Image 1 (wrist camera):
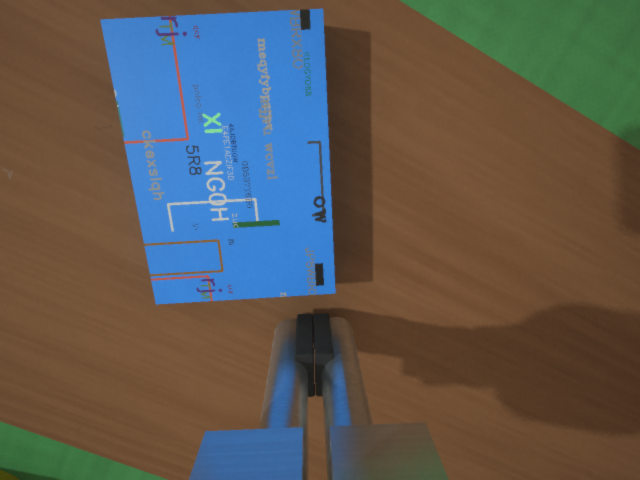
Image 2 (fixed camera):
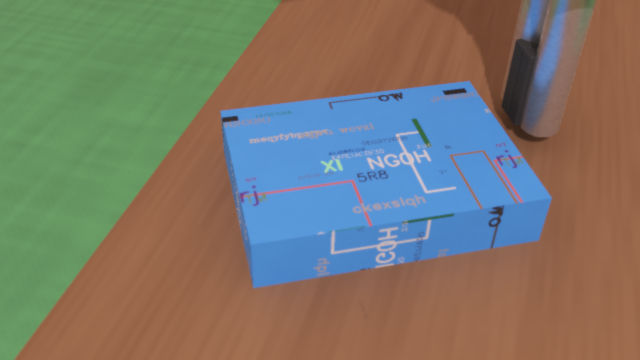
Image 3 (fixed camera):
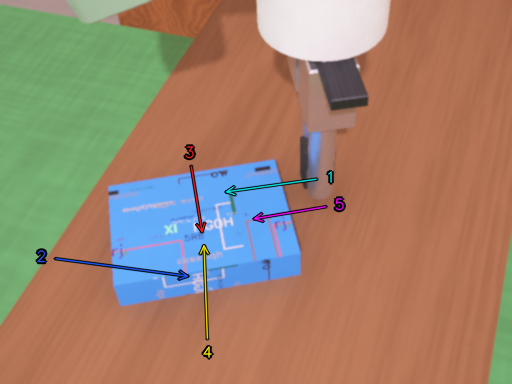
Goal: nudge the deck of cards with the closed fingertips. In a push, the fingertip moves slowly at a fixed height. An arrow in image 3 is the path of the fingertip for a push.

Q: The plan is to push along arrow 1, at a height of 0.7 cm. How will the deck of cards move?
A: It slides, and turns counterclockwise by about 20° (seen from above).

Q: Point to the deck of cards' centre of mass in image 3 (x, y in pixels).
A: (201, 229)
